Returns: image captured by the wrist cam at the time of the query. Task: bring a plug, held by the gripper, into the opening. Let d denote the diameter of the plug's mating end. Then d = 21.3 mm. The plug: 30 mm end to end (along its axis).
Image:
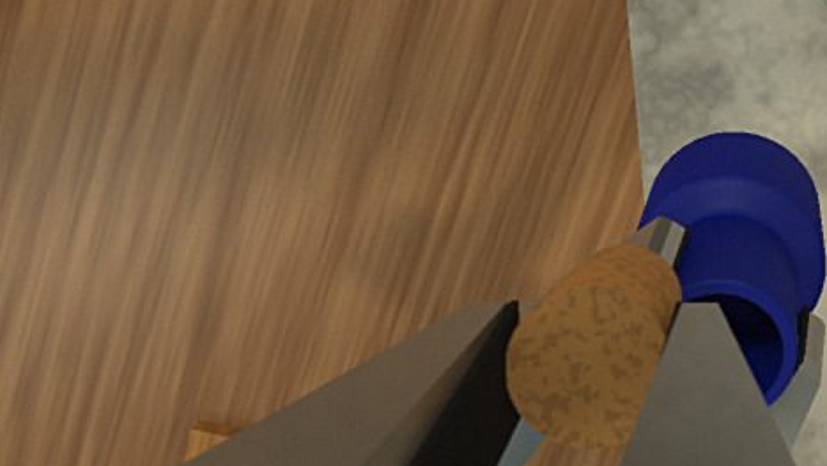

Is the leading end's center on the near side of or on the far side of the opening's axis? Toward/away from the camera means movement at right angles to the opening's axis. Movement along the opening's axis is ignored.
near side

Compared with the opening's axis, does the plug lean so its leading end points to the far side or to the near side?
far side

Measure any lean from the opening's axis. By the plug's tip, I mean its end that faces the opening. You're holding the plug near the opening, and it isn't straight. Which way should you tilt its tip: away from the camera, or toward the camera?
toward

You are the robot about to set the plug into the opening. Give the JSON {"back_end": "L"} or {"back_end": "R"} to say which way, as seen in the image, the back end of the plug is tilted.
{"back_end": "L"}

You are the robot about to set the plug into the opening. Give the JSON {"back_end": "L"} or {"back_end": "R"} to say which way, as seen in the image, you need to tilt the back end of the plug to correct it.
{"back_end": "R"}

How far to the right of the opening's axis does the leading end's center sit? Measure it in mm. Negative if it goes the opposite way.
-17.1

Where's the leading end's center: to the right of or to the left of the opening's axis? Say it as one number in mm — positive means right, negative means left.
-17.1

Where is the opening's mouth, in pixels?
(719, 353)

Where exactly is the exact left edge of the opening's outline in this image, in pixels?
(655, 342)

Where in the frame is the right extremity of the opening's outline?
(782, 364)

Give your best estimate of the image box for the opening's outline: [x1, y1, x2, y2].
[654, 293, 783, 411]

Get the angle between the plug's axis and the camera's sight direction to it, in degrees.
20

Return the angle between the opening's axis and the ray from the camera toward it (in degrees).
28

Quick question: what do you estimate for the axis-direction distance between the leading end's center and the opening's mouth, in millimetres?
3.8

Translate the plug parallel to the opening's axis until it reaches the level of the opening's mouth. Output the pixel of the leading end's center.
(629, 289)
